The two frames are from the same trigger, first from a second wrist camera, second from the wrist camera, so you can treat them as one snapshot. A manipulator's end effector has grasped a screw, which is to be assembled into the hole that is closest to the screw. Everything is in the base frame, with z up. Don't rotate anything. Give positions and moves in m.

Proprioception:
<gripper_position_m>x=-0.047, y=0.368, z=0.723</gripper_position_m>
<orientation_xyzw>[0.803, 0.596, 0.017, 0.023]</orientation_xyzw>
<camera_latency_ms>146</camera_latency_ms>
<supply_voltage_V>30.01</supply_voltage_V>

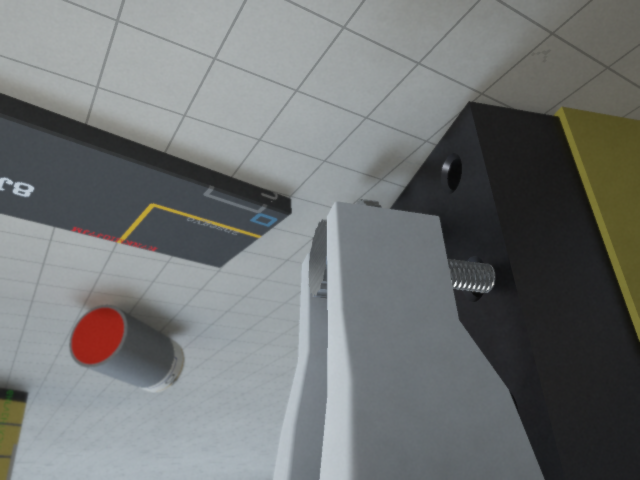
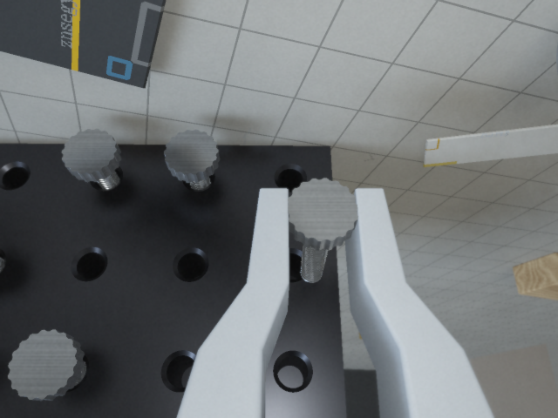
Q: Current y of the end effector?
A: 0.368
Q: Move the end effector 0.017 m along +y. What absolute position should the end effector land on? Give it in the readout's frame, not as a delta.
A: x=-0.047, y=0.385, z=0.723
